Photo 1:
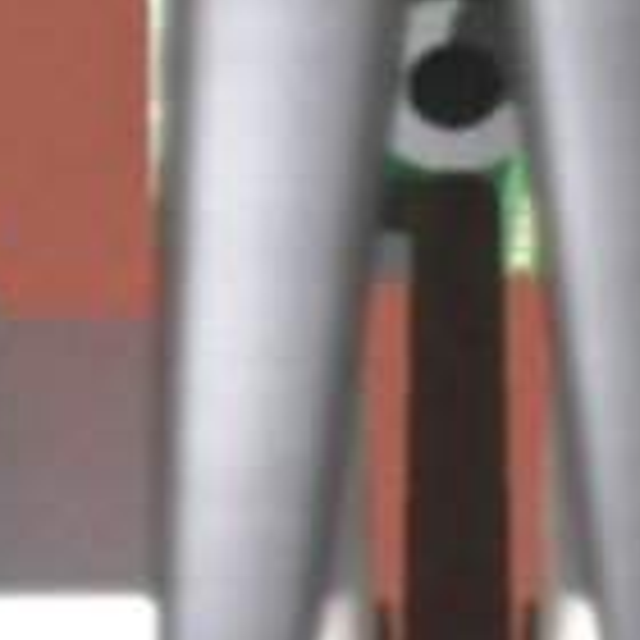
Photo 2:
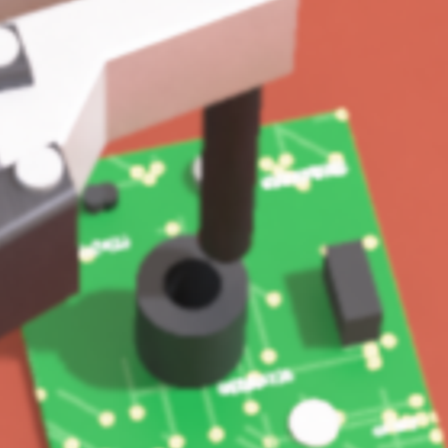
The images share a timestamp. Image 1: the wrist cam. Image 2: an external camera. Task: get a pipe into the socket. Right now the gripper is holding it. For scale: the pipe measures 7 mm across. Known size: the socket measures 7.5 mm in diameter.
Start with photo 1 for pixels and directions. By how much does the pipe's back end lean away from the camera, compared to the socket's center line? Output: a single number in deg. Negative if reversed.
0
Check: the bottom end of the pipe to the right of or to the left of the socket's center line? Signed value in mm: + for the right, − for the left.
+0.2
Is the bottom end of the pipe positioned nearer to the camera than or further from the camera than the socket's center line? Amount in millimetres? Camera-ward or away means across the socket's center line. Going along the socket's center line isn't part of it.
Further, 4.2 mm
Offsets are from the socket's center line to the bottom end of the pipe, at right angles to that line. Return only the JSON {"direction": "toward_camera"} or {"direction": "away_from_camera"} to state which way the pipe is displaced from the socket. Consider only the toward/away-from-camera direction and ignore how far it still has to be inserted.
{"direction": "away_from_camera"}
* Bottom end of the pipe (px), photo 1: x=457, y=209
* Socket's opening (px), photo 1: x=454, y=87
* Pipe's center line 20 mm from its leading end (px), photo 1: x=457, y=387
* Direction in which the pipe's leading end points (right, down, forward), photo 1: [0.00, -0.79, 0.62]
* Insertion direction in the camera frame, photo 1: [0.00, -0.79, 0.62]
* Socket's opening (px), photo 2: x=192, y=284
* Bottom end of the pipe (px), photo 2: x=225, y=239
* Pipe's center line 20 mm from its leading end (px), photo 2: x=229, y=160
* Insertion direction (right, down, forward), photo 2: [-0.04, 0.55, 0.83]
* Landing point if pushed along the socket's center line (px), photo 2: x=223, y=273
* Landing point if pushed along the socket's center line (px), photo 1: x=457, y=136
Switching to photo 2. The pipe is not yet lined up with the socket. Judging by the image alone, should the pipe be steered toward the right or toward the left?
Toward the left
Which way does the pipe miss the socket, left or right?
right
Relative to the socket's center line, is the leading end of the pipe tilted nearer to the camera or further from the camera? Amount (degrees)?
0°
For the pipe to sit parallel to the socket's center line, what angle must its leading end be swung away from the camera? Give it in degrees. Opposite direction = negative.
0
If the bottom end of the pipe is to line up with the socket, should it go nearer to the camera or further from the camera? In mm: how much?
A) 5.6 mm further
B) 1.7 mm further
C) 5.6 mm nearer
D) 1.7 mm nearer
D
